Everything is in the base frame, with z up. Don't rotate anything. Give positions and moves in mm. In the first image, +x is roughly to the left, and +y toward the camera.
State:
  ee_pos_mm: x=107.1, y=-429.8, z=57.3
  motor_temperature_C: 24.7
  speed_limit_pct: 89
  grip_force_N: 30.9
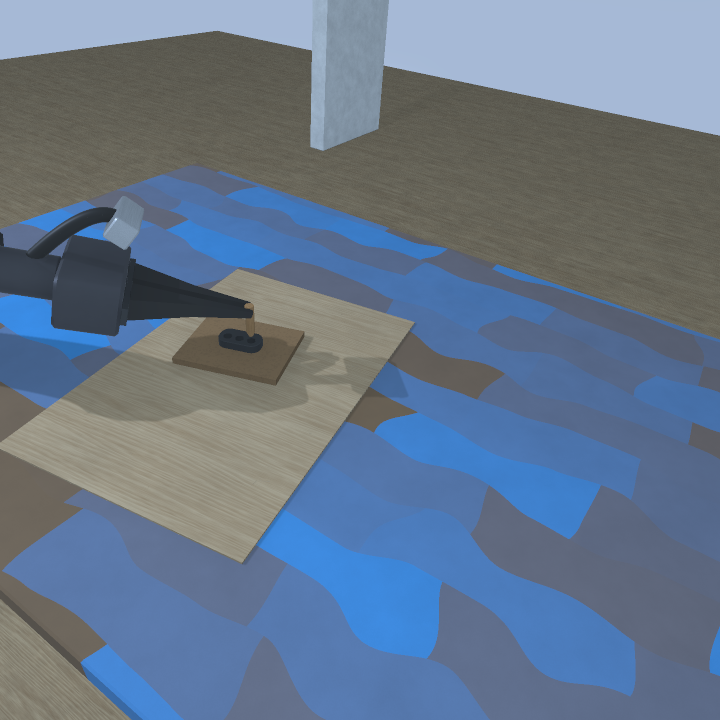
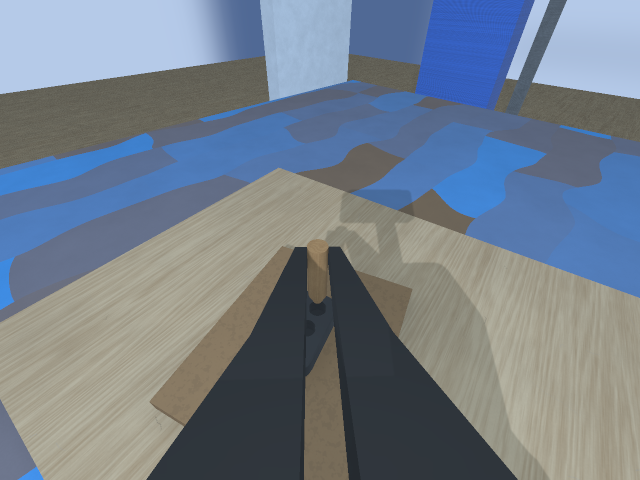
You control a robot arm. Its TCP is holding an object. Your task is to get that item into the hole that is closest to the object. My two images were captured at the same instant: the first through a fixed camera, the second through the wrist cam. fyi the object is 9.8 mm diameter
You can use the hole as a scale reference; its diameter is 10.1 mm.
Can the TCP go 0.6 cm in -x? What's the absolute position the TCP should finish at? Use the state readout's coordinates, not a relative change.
x=101.1, y=-429.8, z=57.3
